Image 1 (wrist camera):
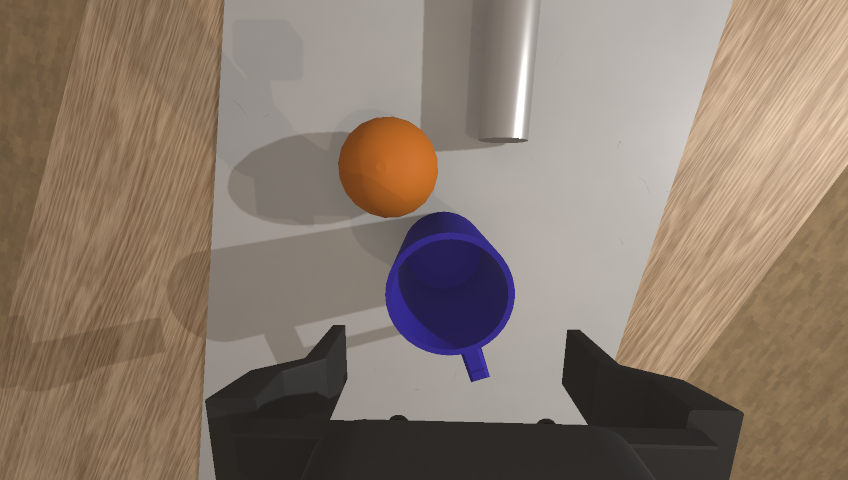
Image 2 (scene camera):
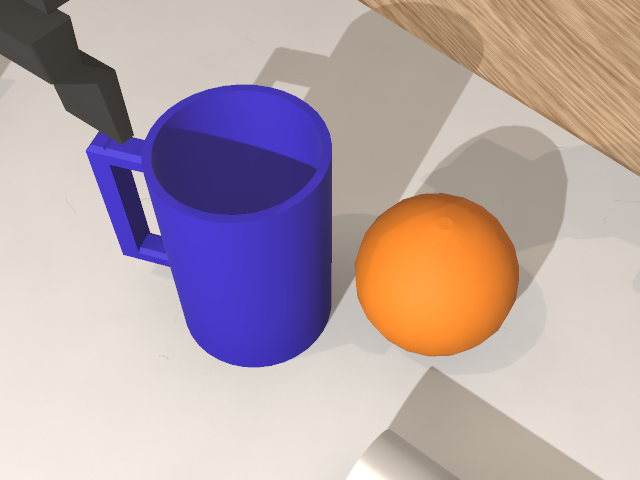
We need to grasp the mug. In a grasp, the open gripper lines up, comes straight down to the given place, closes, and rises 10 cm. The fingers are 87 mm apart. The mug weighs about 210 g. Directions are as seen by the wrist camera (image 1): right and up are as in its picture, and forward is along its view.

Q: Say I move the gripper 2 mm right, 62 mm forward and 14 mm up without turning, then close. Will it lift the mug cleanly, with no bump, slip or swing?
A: Yes.

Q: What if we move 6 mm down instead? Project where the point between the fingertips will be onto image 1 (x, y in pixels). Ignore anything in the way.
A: (454, 370)

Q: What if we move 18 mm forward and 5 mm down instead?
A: (450, 352)

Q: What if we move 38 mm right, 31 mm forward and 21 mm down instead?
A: (525, 374)

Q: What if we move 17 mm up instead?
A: (454, 313)

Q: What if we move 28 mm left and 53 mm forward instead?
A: (395, 321)

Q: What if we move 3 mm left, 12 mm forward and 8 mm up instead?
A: (445, 326)

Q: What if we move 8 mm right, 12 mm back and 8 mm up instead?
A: (479, 344)

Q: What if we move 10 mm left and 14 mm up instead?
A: (429, 320)
